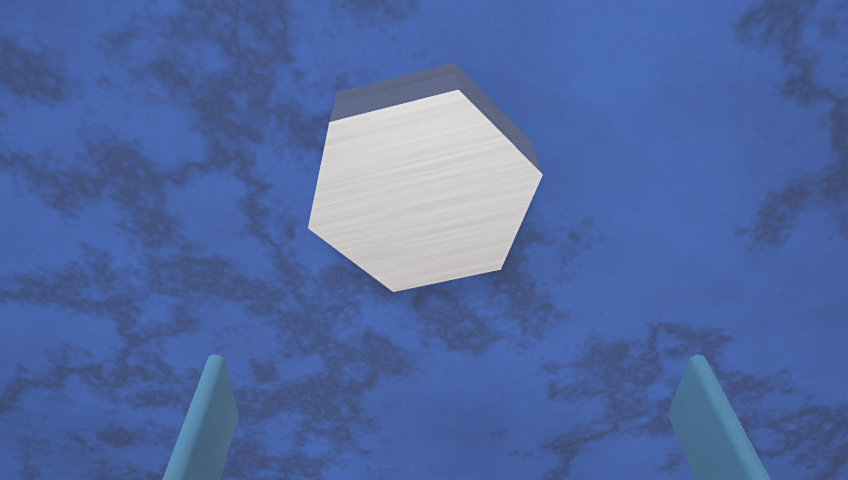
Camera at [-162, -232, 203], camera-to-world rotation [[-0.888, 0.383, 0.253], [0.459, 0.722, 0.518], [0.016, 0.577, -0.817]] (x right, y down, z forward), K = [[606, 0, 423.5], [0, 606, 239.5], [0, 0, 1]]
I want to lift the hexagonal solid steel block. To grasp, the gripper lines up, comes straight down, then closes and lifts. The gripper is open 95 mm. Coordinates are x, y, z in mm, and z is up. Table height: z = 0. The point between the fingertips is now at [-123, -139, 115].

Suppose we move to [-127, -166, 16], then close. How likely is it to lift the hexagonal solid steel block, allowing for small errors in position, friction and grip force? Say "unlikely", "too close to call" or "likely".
unlikely
